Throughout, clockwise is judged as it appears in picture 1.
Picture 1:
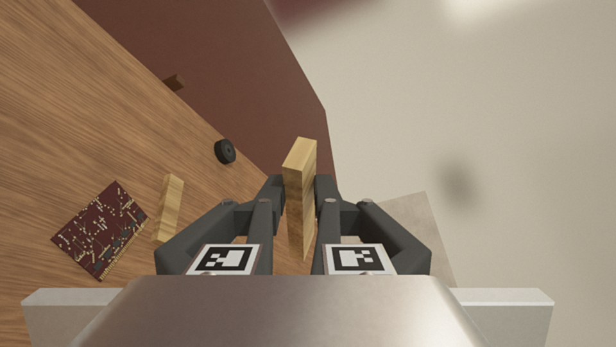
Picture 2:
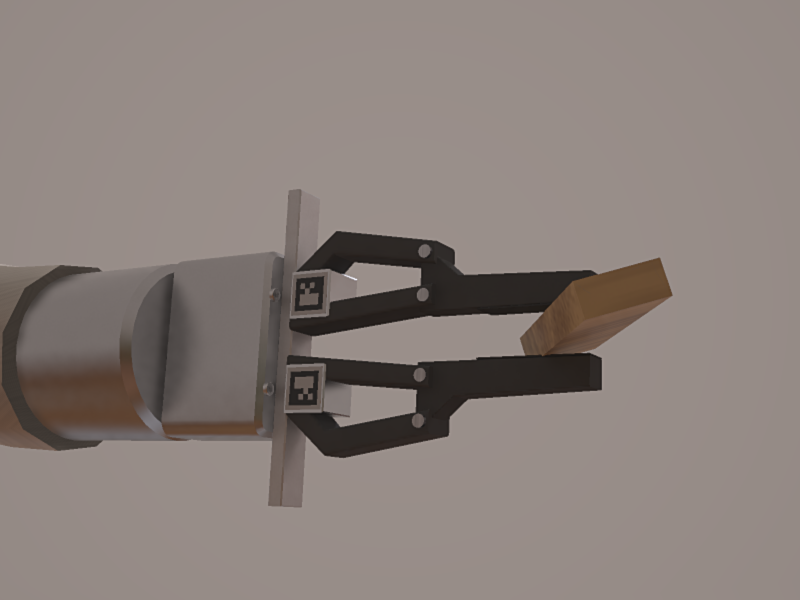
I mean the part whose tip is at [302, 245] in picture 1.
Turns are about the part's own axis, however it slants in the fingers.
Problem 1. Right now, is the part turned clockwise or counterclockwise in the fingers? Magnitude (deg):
Clockwise, 18°
